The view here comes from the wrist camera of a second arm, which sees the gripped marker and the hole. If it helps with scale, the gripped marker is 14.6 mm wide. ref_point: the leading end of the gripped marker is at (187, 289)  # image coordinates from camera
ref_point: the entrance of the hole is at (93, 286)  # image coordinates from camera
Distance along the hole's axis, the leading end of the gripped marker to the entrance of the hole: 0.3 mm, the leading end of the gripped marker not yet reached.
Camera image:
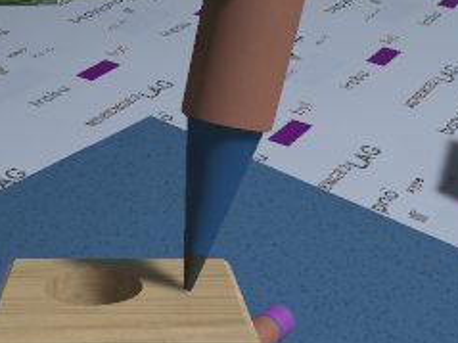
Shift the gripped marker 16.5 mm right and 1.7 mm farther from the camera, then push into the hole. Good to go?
No. That move goes the wrong way. Tilt the gripped marker's tail end 10 degrees left, pivoting on its leading end. Shift the gripped marker 16.5 mm left and 1.7 mm farther from the camera. Then push it straight in.
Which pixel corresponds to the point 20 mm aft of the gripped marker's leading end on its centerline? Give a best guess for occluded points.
(214, 174)
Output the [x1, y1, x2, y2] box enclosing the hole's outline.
[43, 269, 142, 305]
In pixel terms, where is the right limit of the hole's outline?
(142, 286)
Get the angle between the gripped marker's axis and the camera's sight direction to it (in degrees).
72
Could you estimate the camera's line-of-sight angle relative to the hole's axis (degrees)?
69
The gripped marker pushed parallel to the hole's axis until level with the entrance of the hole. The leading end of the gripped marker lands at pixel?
(187, 290)
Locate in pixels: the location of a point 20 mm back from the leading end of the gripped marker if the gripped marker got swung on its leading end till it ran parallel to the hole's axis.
(192, 172)
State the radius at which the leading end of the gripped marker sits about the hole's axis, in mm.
16.6
